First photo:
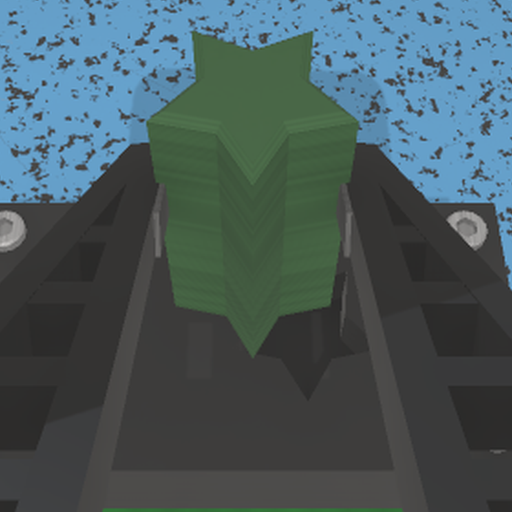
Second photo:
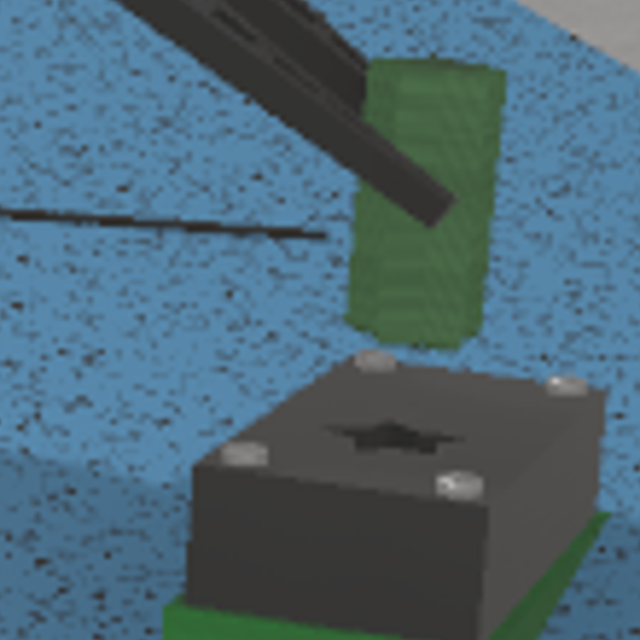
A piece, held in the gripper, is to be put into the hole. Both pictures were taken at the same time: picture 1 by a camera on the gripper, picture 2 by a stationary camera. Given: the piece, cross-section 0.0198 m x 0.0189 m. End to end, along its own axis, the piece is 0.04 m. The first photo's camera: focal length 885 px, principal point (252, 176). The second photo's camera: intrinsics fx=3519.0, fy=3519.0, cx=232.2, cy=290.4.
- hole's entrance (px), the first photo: (305, 326)
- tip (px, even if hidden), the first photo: (252, 286)
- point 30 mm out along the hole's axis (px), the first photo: (318, 217)
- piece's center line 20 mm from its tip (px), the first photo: (252, 203)
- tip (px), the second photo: (413, 339)
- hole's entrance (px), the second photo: (394, 438)
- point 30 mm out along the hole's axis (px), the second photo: (411, 230)
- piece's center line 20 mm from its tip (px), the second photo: (427, 202)
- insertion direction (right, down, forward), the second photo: [-0.07, 0.98, 0.19]
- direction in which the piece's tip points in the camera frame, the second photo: [-0.09, 0.98, 0.20]
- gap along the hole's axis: 12.9 mm
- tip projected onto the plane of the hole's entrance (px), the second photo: (406, 427)
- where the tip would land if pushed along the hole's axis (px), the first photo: (252, 327)

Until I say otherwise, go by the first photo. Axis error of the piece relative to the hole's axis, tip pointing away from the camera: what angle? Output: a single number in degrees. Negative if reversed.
-0.9

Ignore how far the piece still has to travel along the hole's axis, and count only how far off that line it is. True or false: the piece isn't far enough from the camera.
True

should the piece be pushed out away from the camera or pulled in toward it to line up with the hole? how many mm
pushed out away from the camera, 0.8 mm
